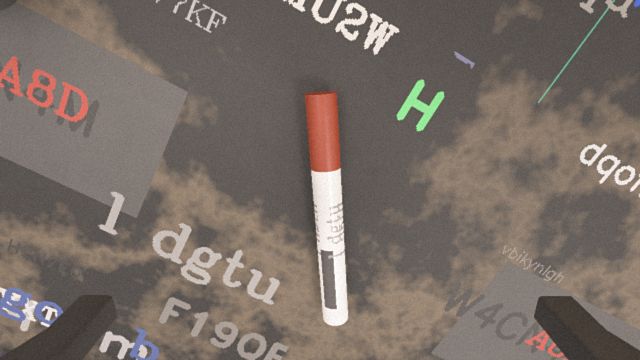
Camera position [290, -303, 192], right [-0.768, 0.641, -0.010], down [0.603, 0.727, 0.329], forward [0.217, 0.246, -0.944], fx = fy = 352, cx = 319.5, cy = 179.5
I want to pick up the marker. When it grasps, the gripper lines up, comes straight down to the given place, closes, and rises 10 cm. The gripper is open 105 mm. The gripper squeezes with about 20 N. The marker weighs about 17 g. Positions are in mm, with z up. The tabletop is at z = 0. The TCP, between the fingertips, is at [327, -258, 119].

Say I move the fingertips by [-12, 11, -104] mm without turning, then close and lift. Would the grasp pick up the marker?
No
